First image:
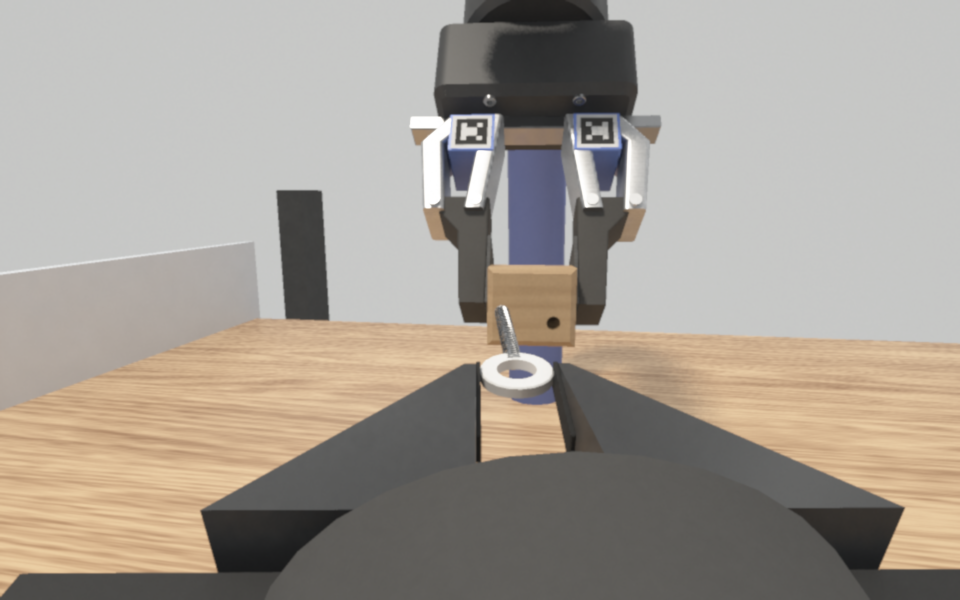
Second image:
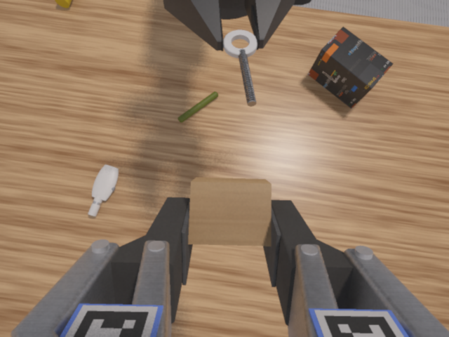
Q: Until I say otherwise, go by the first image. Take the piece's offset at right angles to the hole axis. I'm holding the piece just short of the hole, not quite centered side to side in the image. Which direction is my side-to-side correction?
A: Rightward.
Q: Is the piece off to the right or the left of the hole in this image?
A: The left
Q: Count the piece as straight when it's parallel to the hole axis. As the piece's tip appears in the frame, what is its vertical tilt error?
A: Tip tilted up
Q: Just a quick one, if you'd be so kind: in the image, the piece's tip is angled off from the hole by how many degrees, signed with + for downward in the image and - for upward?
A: -16.0°
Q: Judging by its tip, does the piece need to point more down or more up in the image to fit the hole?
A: down
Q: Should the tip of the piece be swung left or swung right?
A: It should be swung right.
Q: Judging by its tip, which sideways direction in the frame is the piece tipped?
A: Left
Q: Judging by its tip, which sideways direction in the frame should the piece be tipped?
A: Right
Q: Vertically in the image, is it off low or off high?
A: High
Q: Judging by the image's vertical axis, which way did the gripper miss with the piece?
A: Up
